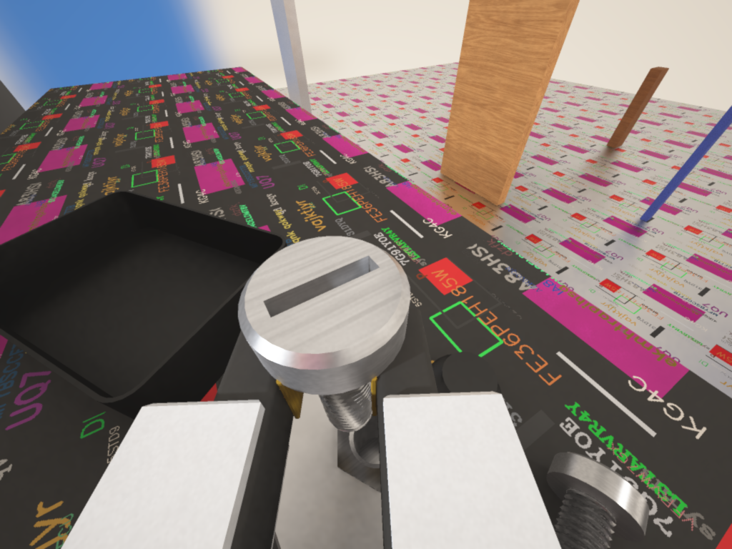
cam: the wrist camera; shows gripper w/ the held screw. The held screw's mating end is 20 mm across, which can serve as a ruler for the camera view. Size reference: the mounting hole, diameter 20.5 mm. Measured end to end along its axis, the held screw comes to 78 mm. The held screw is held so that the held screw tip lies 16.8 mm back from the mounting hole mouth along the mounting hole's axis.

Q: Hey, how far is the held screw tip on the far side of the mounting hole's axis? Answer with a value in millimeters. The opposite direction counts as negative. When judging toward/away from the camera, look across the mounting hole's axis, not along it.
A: 8.3
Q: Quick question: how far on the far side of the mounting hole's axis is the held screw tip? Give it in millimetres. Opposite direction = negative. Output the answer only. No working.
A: 8.3
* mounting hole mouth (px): (375, 436)
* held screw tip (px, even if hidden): (349, 407)
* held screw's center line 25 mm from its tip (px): (344, 382)
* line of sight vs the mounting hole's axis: 14°
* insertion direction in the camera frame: [0.02, 0.70, 0.72]
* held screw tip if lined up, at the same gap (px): (375, 424)
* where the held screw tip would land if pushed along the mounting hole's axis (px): (352, 419)
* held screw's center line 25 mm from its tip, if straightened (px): (344, 382)
